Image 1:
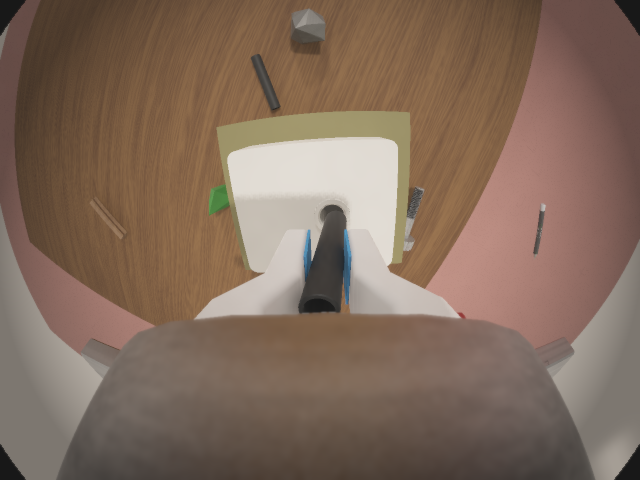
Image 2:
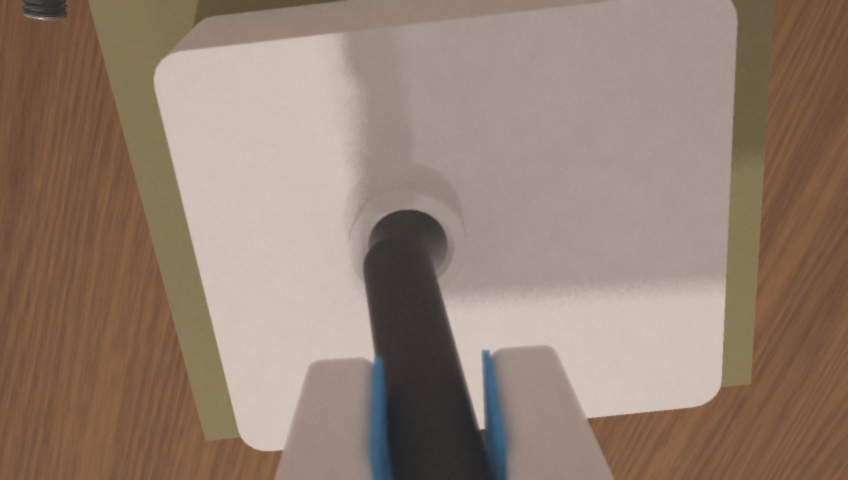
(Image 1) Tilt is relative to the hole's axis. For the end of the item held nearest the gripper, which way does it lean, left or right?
left

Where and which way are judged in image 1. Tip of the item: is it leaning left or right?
Right.

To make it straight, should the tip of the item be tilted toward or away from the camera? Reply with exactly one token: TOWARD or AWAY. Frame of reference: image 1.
TOWARD

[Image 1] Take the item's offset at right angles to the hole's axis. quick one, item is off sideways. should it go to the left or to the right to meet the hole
to the left

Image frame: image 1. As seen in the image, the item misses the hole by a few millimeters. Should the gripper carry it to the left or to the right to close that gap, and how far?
To the left, 1.6 mm

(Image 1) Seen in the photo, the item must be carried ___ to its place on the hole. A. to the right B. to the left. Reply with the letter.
B
